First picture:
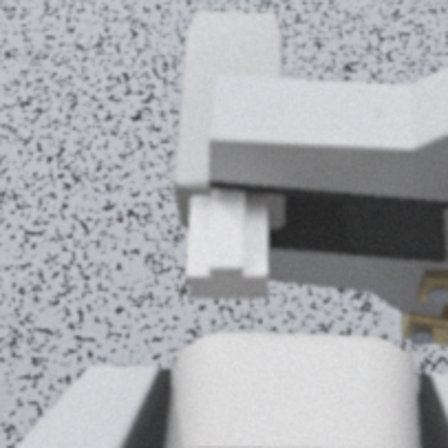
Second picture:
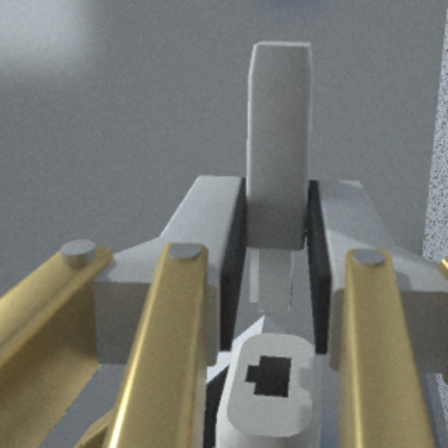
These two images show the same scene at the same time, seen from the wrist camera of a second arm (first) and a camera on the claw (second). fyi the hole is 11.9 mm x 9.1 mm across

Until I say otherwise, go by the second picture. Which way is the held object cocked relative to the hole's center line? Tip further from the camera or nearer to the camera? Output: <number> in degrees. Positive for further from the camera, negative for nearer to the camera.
-3

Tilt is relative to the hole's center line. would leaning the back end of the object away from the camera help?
no

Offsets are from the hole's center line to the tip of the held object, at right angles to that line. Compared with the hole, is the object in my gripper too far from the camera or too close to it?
It's too far from the camera.

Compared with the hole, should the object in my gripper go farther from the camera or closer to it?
It should go closer to the camera.

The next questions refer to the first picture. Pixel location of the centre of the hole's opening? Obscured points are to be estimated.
x=290, y=362

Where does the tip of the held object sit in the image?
x=227, y=288

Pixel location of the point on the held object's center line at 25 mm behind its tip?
x=232, y=159

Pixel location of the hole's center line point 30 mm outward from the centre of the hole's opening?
x=296, y=197

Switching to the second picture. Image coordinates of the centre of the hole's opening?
x=273, y=375

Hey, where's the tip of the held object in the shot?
x=276, y=298

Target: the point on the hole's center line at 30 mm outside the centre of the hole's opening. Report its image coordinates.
x=277, y=242

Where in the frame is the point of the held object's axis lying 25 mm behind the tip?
x=279, y=189

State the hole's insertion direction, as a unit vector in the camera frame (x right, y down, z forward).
[-0.04, 0.97, 0.24]

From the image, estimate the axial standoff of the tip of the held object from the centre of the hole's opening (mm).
12

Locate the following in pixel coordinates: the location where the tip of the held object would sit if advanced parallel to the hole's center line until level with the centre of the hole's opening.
x=274, y=345

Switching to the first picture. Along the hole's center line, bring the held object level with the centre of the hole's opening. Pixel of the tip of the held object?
x=221, y=358
